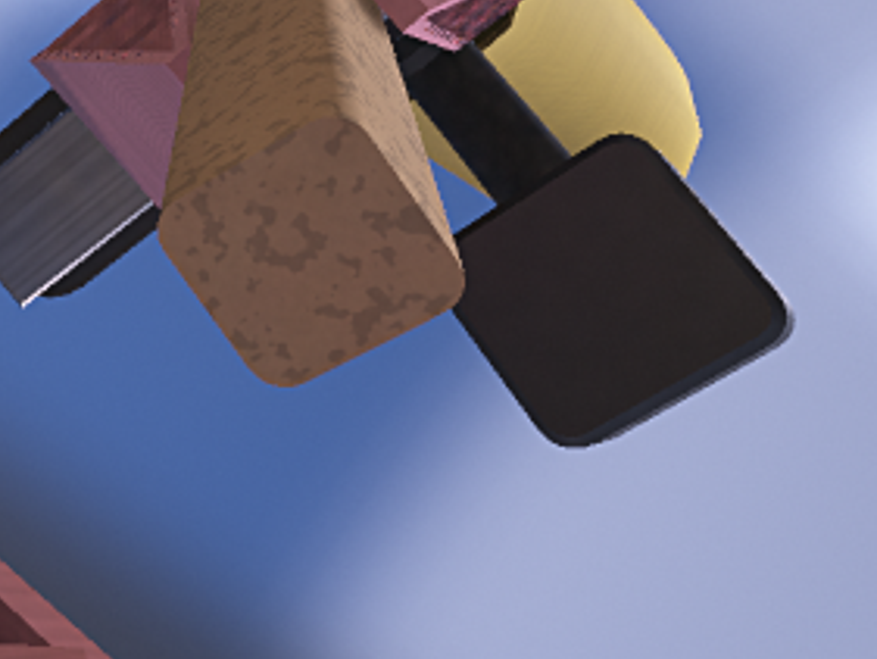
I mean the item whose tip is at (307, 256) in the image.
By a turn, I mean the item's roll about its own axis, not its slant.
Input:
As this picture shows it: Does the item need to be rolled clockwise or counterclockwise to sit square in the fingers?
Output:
counterclockwise
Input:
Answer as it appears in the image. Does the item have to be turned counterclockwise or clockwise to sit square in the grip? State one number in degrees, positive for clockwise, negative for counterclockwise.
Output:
-7.5
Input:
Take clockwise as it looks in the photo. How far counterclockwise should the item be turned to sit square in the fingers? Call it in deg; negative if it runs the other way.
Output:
7.5
